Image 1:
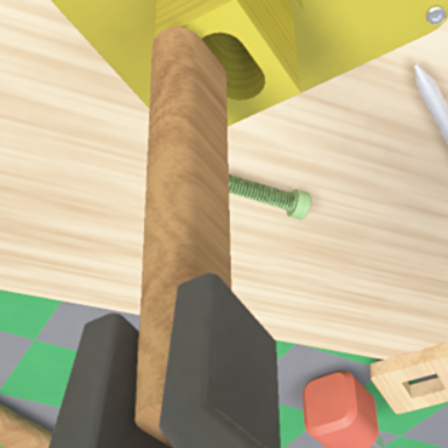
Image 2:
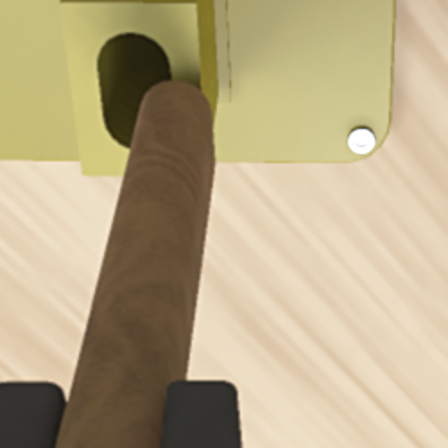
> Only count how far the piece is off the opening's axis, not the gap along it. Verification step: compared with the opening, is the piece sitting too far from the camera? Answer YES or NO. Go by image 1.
NO

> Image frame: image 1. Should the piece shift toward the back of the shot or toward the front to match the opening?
Toward the back

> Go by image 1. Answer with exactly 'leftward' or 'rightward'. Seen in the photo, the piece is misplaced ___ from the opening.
leftward

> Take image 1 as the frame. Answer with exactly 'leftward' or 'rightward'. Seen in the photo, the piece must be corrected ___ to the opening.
rightward
